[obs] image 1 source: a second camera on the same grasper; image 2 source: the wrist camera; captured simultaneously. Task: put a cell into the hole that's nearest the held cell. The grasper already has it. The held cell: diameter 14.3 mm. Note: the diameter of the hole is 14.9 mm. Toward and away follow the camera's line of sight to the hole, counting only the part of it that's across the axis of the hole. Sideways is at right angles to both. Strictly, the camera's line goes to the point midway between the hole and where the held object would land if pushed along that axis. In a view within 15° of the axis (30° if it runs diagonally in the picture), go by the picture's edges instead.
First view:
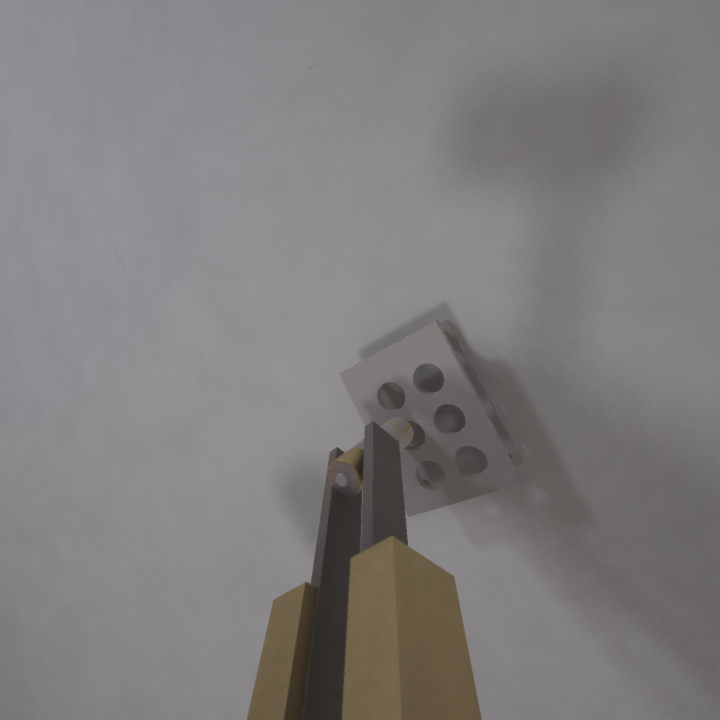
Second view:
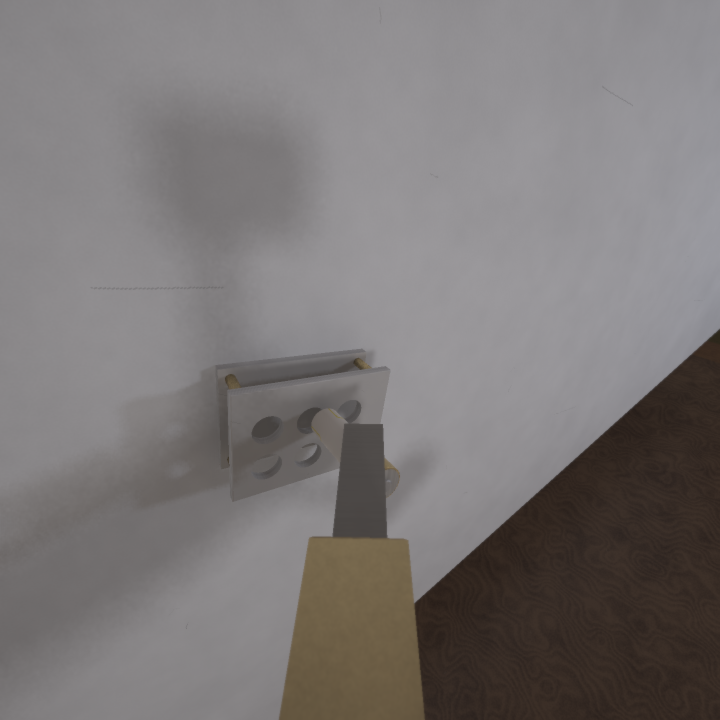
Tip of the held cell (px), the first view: [399, 431]
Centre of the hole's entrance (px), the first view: [410, 435]
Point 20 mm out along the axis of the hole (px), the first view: [396, 449]
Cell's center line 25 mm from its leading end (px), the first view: [375, 451]
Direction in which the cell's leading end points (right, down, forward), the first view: [0.51, -0.17, 0.85]
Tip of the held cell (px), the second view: [324, 421]
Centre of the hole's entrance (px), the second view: [311, 420]
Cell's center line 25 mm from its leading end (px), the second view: [350, 448]
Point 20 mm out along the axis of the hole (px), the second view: [330, 445]
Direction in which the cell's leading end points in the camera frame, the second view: [-0.51, -0.31, 0.80]
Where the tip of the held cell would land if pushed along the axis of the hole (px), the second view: [320, 416]
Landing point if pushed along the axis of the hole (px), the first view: [403, 428]
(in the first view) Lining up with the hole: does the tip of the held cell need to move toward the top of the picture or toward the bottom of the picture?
Down
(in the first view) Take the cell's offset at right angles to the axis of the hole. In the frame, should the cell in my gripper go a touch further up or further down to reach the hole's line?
down
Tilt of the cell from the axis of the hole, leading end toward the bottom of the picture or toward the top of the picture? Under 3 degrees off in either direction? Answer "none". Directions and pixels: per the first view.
Up
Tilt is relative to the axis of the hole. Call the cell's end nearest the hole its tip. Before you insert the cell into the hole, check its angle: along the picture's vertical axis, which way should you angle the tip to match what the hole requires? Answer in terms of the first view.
Down
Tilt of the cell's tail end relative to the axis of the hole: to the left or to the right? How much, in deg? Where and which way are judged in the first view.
4.9 degrees left
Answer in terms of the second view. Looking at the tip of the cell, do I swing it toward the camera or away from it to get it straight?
Toward
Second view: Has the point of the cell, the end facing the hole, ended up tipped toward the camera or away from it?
Away from it
